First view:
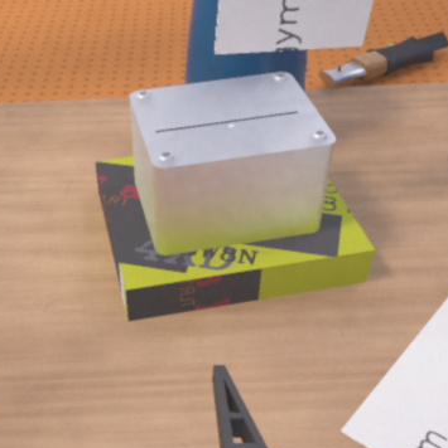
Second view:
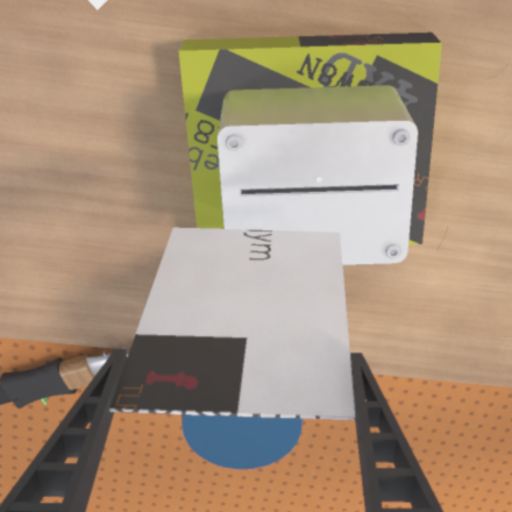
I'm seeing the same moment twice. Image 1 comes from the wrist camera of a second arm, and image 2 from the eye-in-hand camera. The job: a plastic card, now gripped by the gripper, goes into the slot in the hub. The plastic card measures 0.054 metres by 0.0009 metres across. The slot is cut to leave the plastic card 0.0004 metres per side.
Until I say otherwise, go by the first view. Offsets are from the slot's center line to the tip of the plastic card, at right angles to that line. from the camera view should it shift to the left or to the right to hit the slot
to the left

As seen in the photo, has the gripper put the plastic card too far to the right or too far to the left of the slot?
It has put it too far to the right.

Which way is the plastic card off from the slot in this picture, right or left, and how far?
Right, 19.7 mm

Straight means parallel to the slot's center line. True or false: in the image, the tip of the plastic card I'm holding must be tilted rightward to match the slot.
True

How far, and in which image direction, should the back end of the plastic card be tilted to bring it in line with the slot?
3° to the left

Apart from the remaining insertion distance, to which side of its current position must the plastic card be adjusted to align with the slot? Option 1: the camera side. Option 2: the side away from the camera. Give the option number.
1

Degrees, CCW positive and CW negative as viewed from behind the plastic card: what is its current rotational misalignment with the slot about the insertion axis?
-2°

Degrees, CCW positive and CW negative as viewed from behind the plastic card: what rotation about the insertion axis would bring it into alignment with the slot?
2°

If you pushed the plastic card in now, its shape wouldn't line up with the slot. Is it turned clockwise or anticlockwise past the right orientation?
It's turned clockwise past it.
